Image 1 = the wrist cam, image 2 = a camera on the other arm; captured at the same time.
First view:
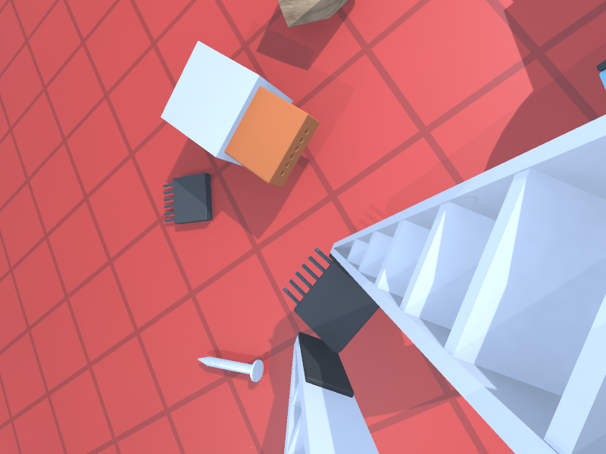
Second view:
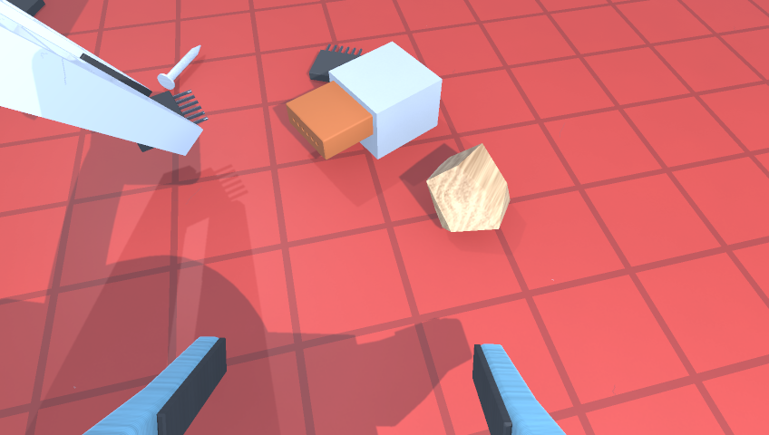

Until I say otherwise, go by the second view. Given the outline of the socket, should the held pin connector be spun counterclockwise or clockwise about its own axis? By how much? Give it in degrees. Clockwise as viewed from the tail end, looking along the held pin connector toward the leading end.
counterclockwise, 4°
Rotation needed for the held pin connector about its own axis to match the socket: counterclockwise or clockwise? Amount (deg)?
counterclockwise, 4°
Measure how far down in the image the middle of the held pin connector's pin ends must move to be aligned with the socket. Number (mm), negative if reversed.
27.6
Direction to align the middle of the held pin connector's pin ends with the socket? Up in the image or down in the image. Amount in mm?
down, 27.6 mm
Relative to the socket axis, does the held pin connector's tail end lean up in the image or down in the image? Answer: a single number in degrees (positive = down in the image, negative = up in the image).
-4
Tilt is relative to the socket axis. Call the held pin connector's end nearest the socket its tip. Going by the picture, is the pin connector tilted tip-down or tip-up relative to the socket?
tip-down
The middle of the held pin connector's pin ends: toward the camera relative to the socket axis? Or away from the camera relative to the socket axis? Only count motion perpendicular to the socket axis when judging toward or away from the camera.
away
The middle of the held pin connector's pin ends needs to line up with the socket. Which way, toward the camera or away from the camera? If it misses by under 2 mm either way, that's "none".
toward
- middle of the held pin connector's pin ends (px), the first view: (299, 269)
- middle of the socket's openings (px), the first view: (294, 152)
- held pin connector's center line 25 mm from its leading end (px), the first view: (355, 322)
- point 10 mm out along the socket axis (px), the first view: (315, 165)
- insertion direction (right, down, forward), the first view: [-0.74, -0.55, 0.38]
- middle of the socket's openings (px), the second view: (305, 131)
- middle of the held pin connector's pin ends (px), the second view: (199, 104)
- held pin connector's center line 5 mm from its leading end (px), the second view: (187, 108)
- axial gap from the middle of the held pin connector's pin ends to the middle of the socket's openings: 29.4 mm
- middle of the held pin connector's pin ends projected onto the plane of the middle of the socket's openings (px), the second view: (263, 75)
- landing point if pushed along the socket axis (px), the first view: (240, 221)
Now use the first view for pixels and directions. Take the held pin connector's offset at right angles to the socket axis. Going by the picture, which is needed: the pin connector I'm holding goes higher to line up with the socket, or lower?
higher
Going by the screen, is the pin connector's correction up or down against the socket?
The correction is up on the screen.
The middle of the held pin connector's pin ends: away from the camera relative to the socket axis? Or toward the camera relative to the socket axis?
toward
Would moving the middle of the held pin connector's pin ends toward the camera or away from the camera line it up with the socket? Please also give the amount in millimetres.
away, 3.1 mm
